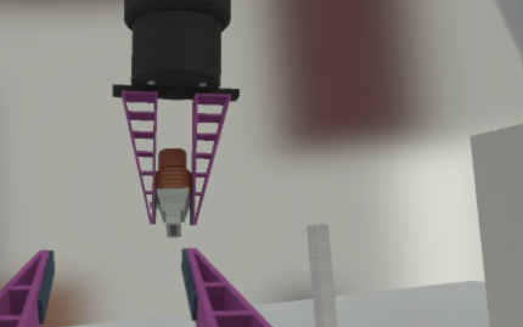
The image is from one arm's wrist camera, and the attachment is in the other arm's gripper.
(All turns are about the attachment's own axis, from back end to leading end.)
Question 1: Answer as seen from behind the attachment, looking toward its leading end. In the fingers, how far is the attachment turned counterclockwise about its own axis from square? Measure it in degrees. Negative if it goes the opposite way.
-6
